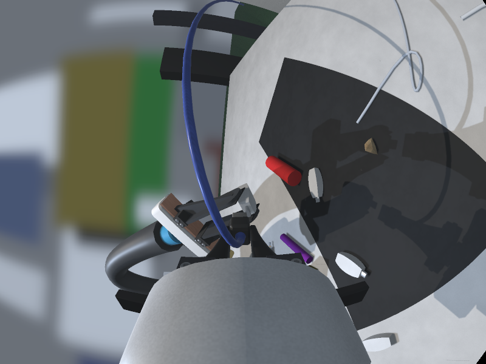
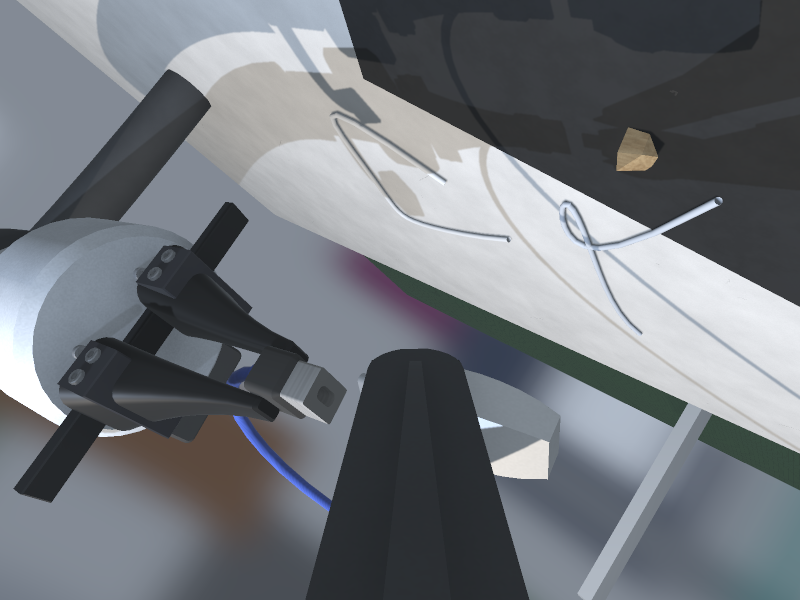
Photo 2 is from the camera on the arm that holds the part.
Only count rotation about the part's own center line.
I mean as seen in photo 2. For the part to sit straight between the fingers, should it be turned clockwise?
yes
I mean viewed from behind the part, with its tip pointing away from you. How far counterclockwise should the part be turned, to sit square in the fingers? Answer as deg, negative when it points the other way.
-15
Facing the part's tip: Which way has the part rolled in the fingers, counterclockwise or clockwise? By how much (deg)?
clockwise, 15°
